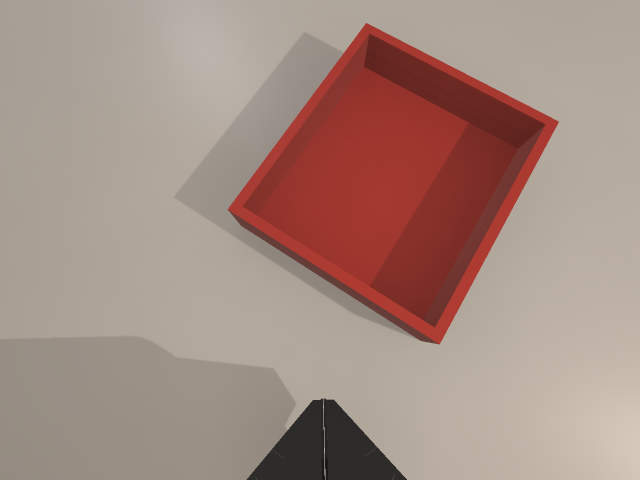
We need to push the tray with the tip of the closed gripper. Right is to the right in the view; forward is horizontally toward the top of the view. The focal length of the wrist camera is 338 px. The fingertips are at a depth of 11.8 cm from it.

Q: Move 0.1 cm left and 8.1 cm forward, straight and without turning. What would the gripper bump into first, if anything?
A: The tray
